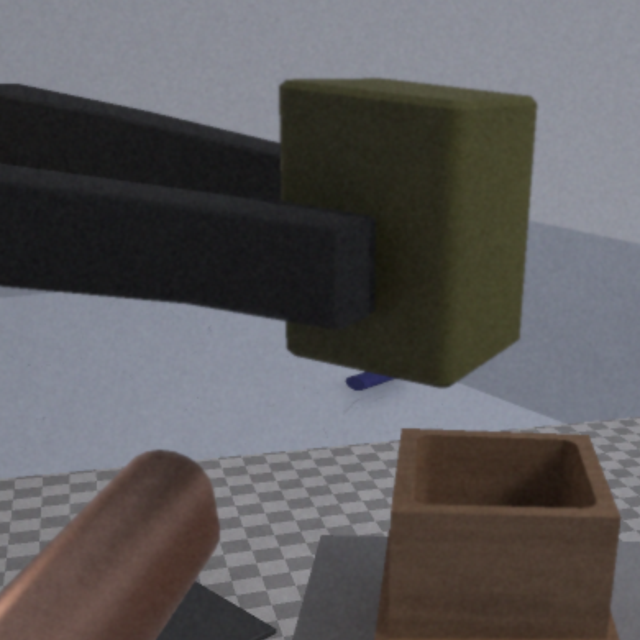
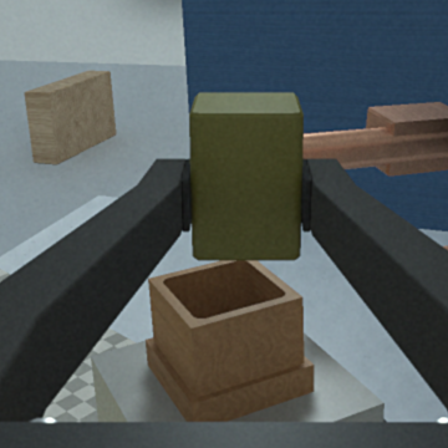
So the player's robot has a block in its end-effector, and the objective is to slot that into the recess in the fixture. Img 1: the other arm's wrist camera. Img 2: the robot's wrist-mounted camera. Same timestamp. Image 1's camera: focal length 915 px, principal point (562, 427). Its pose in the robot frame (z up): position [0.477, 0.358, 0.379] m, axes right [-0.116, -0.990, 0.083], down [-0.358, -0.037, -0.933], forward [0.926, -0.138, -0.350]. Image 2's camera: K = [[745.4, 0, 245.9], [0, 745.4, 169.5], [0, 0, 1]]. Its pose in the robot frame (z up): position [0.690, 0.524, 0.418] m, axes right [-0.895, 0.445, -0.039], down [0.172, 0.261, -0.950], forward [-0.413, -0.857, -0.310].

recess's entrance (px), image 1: (501, 468)
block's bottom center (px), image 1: (408, 348)
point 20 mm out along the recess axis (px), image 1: (509, 350)
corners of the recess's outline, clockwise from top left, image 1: (417, 434), (575, 440), (599, 508), (411, 504)
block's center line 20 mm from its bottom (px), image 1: (412, 215)
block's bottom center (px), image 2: (246, 241)
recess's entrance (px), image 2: (222, 287)
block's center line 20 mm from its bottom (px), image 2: (246, 168)
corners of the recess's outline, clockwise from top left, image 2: (160, 279), (244, 258), (289, 295), (196, 320)
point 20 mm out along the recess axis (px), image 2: (219, 222)
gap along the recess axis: 19.8 mm
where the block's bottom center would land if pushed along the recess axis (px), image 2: (249, 309)
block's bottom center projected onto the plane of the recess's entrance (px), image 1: (405, 467)

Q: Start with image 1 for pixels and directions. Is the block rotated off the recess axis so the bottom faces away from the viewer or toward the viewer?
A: away

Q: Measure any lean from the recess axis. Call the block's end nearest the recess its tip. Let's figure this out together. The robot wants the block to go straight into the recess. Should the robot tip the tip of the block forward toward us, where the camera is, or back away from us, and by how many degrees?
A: Forward toward us, 3 degrees.

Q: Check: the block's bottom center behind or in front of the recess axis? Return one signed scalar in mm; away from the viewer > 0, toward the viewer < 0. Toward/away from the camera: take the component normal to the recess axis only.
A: -1.2

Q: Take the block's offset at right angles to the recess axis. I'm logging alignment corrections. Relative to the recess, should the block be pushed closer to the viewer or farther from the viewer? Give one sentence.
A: It should be pushed farther from the viewer.

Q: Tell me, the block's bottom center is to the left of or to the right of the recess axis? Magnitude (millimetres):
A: 15.3 mm left

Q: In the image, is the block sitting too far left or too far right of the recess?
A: Left

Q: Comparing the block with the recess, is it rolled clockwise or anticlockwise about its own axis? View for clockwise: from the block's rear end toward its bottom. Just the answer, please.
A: clockwise

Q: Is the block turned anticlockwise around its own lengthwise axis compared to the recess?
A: no

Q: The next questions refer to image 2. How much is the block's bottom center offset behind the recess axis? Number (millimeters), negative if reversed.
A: -13.6

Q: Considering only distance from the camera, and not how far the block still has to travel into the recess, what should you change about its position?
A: Move it farther from the camera
